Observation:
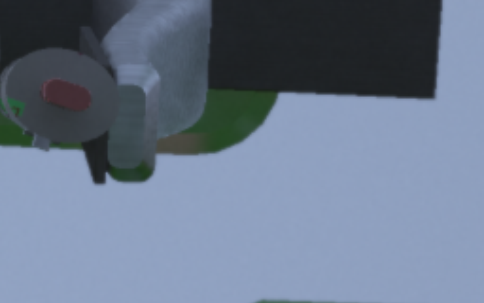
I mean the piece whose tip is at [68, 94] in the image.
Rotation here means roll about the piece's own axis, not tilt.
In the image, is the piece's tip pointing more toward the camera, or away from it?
Toward
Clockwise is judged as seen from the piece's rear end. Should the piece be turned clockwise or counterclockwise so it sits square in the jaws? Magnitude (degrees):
Clockwise, 15.6 degrees
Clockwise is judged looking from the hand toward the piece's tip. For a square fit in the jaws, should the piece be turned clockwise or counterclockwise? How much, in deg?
Clockwise, 15.6 degrees
